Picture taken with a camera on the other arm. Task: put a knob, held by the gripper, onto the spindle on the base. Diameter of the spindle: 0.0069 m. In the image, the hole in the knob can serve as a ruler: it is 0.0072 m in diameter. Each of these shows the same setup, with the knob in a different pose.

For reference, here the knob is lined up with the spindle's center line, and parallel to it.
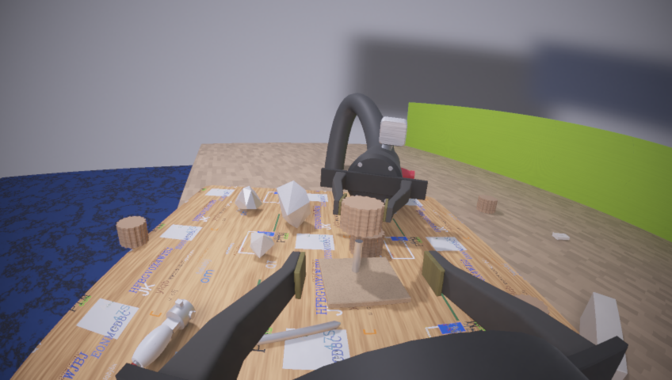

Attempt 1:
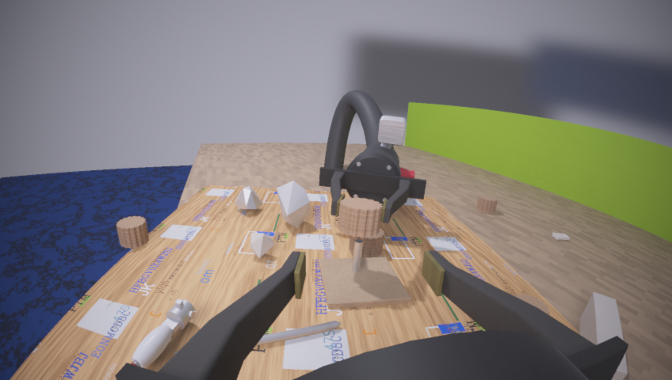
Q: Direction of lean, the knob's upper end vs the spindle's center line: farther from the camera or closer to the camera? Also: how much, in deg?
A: 3 degrees farther

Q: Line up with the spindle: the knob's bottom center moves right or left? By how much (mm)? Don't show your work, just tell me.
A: 2 mm right

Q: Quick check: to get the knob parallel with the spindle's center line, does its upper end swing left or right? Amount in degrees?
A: 0 degrees

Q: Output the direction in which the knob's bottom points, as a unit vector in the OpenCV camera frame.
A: [-0.08, 0.97, 0.23]

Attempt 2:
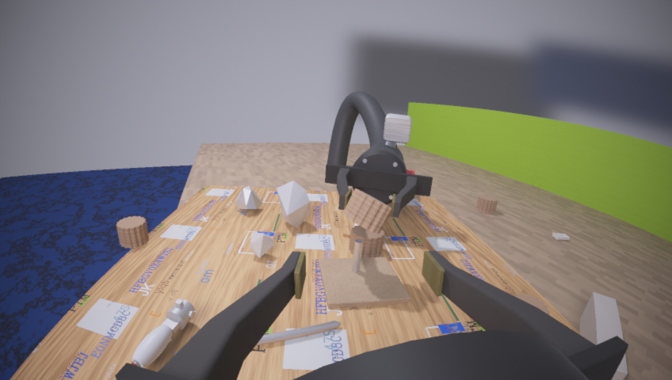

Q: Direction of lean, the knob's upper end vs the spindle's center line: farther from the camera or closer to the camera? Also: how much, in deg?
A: 14 degrees farther

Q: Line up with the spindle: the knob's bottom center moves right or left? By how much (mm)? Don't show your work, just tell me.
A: 0 mm

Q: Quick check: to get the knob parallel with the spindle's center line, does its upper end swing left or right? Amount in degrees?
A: 23 degrees left

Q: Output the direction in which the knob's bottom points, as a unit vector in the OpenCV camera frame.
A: [-0.48, 0.88, 0.08]

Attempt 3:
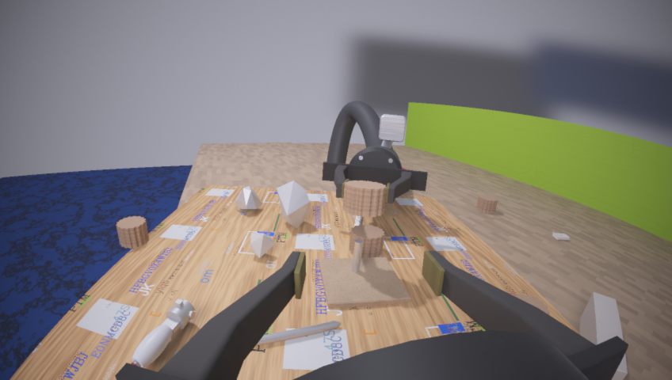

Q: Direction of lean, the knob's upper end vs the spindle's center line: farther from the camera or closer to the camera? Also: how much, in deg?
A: 4 degrees farther

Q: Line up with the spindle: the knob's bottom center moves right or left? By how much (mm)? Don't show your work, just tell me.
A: 1 mm left

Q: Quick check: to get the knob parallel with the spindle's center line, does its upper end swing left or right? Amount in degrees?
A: 1 degree right

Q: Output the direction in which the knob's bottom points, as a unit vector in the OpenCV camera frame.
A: [-0.06, 0.97, 0.22]

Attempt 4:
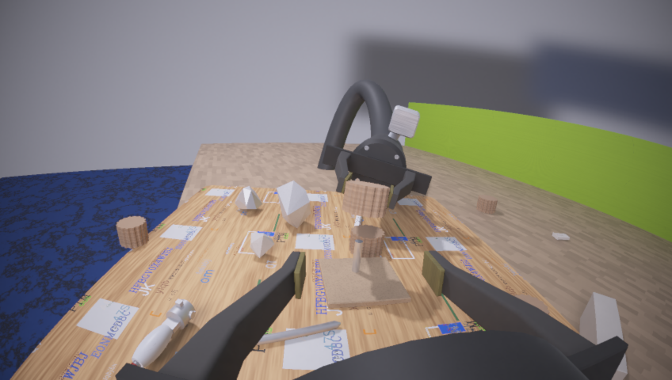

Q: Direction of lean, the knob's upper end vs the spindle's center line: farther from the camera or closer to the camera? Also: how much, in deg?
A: 9 degrees farther

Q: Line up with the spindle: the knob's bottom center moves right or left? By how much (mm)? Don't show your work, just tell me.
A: 1 mm left

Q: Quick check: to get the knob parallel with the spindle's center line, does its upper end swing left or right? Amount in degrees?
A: 3 degrees left

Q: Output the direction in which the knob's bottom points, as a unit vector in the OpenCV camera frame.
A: [-0.15, 0.98, 0.13]

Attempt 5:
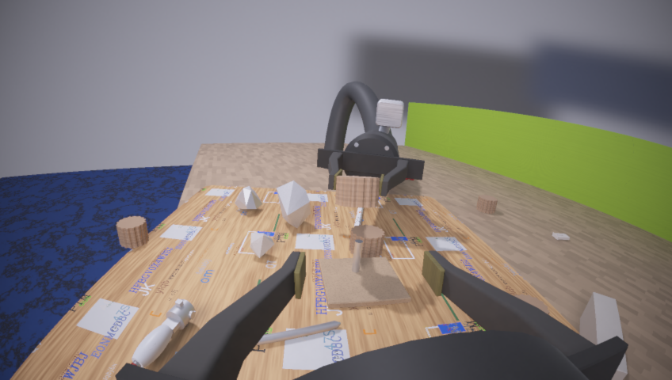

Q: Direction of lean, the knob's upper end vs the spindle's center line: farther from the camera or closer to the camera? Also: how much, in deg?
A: 11 degrees farther

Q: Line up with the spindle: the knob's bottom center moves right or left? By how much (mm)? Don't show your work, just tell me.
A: 5 mm right

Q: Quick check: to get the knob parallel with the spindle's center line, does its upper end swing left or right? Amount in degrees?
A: 3 degrees right

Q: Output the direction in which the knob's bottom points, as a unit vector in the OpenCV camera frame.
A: [-0.04, 1.00, 0.08]
